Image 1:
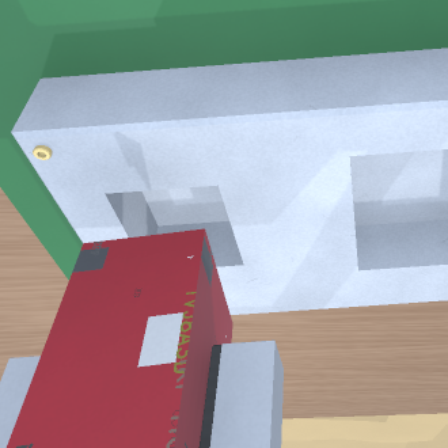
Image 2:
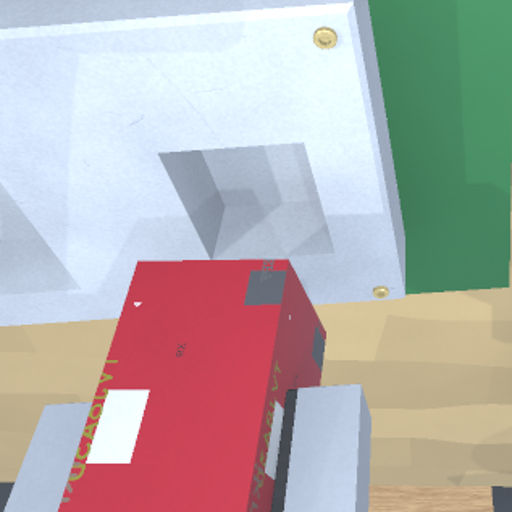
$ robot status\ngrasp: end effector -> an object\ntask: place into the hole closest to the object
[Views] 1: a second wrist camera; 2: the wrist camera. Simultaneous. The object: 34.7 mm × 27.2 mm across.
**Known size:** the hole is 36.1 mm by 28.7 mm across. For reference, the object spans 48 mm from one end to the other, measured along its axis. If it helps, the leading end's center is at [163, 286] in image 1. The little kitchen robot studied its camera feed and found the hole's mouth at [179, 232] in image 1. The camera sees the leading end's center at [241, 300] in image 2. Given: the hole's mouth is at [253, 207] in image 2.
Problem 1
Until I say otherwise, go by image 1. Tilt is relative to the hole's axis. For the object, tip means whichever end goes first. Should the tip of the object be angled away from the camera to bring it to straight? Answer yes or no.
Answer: no

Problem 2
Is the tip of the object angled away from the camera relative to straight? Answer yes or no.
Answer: yes

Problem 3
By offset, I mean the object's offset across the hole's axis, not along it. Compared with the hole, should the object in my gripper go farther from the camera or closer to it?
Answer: It should go farther from the camera.

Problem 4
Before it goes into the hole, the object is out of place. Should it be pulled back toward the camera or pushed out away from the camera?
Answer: Pushed out

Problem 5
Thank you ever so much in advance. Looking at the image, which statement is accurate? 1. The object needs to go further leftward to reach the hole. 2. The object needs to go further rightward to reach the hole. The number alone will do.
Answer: 2

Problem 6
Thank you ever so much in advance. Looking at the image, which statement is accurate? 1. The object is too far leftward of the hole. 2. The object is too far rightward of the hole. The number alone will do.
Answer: 1

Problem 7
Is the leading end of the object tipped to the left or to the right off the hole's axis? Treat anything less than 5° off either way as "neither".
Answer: neither

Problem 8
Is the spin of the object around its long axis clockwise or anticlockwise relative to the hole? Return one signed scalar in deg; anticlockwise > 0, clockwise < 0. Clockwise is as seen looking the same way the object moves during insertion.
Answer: 0
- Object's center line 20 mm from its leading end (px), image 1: [148, 361]
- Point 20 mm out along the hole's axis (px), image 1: [166, 299]
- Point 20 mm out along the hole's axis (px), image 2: [236, 288]
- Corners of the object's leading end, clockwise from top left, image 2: [137, 261], [288, 258], [326, 332], [203, 333]
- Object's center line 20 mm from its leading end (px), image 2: [219, 406]
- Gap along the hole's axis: 19.4 mm
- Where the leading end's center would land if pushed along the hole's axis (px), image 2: [256, 222]
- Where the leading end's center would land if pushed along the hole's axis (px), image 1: [177, 221]
